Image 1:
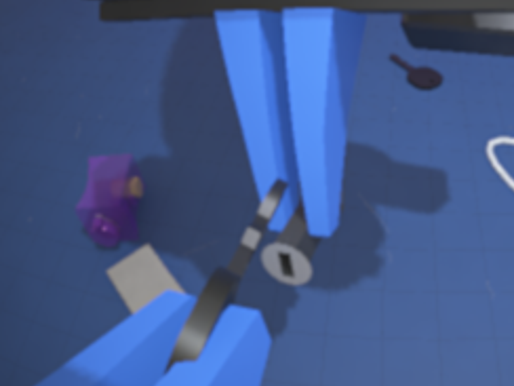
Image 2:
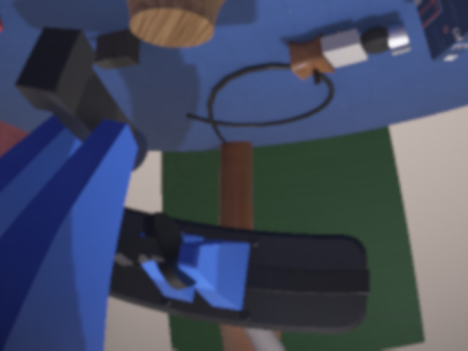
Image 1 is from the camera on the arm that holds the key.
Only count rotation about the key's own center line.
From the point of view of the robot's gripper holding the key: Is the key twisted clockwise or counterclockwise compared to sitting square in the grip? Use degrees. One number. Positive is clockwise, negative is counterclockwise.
29.7
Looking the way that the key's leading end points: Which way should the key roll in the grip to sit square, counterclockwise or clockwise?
counterclockwise
